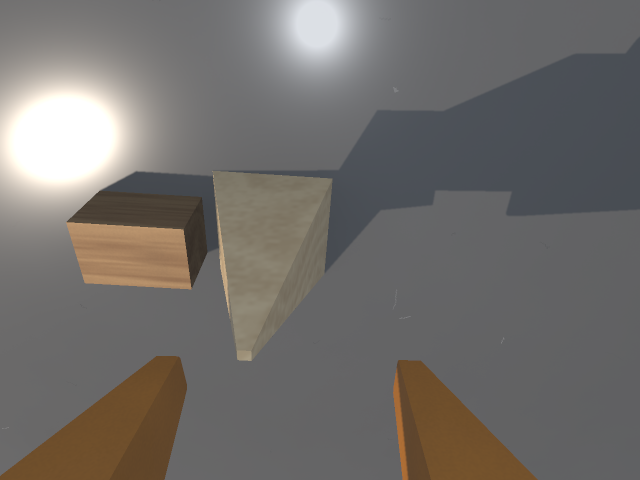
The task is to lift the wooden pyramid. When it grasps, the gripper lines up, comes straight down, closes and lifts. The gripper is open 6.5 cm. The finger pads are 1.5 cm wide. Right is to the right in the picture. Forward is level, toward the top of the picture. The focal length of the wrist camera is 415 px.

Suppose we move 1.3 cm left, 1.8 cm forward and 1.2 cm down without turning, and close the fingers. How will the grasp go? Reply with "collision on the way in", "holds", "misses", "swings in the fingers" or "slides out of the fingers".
holds

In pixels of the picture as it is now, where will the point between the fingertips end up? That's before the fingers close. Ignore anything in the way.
[249, 301]
